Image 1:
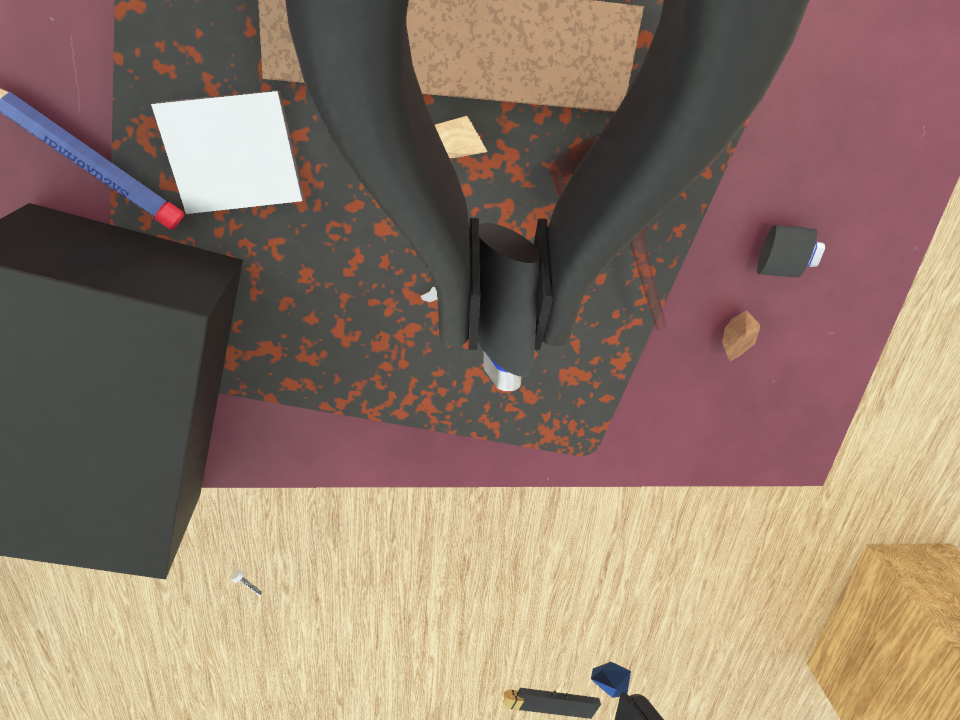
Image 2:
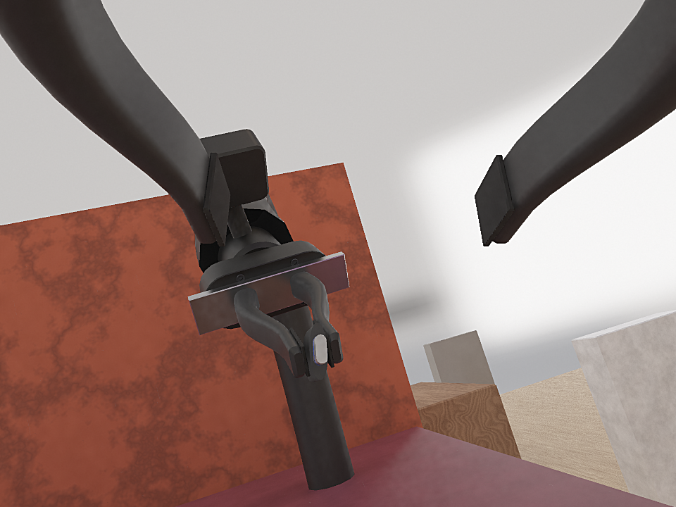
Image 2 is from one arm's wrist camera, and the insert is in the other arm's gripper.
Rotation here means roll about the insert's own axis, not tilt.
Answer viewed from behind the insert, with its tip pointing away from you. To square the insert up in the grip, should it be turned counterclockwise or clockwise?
Clockwise

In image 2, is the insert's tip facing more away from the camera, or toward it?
Toward

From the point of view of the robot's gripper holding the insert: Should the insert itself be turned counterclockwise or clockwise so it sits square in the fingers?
Clockwise

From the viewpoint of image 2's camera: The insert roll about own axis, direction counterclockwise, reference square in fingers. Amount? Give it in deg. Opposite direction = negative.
-16

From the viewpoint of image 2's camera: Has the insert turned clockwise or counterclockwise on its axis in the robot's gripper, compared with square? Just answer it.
Clockwise
